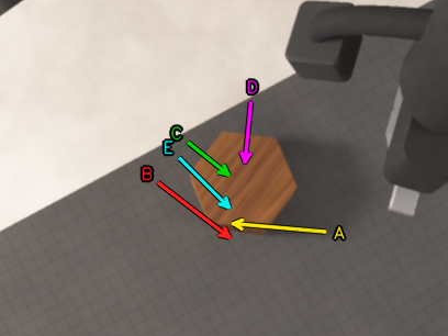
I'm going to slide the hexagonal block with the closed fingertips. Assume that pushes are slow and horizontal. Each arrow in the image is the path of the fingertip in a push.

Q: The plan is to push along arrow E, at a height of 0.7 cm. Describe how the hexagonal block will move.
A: It slides, and turns counterclockwise by about 35° (seen from above).
